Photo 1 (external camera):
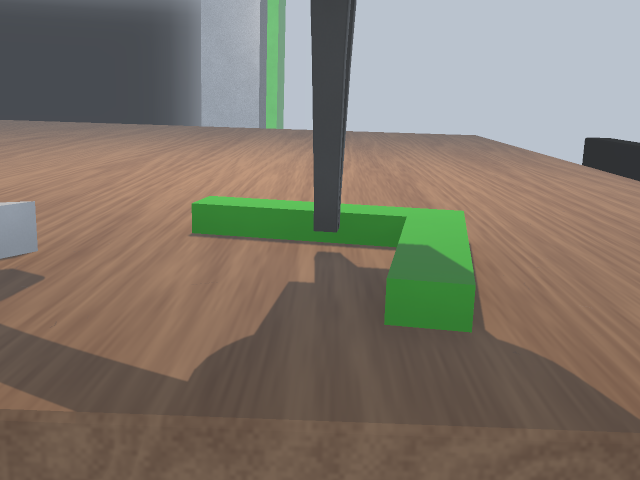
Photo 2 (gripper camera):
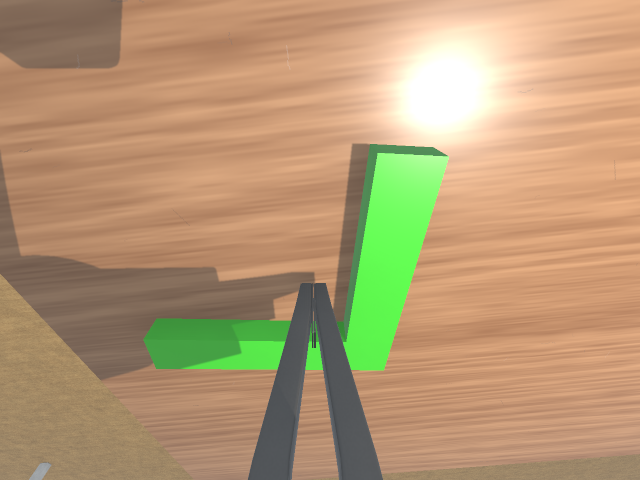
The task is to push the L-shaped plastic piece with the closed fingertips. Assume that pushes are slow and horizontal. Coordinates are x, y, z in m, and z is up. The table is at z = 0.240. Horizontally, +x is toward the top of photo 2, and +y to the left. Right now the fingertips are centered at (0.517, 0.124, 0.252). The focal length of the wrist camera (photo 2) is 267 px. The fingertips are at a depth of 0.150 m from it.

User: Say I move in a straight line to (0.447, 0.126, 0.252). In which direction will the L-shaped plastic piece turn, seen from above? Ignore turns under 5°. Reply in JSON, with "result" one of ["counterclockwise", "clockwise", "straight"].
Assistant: {"result": "straight"}

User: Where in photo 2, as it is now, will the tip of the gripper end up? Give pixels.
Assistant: (311, 366)

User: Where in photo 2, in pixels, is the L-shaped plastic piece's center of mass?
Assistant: (315, 312)

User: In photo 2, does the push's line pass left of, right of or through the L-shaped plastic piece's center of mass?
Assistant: Through it

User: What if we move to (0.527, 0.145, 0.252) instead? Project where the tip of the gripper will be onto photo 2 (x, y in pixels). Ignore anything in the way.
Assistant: (273, 278)
